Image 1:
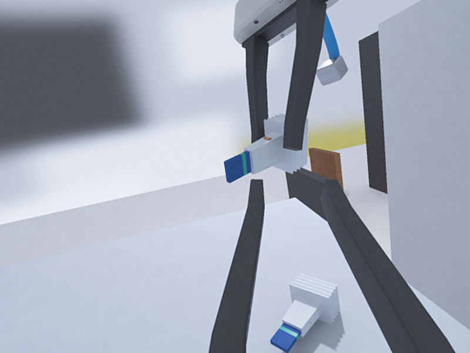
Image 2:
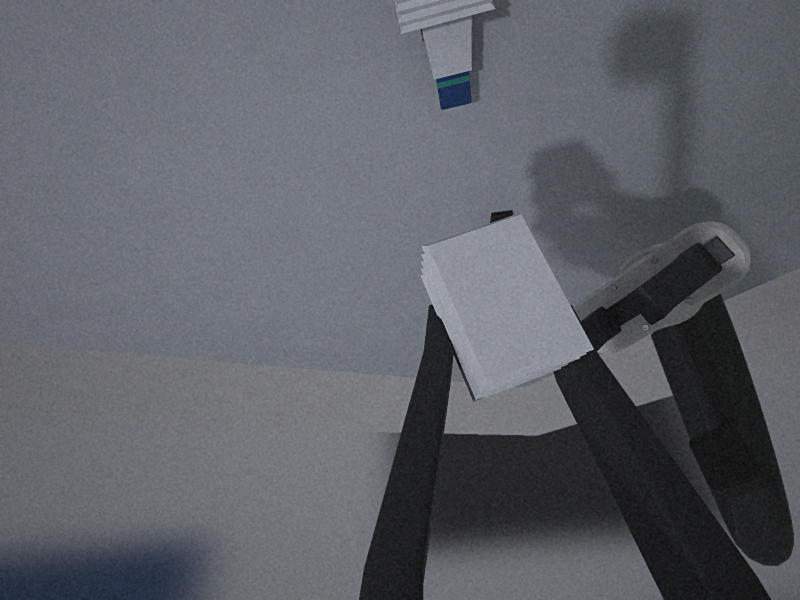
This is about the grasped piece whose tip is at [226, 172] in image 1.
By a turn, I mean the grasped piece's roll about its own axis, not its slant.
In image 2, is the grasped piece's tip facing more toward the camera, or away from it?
away
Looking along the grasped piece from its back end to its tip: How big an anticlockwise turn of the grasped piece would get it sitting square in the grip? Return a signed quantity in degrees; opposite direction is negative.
-21
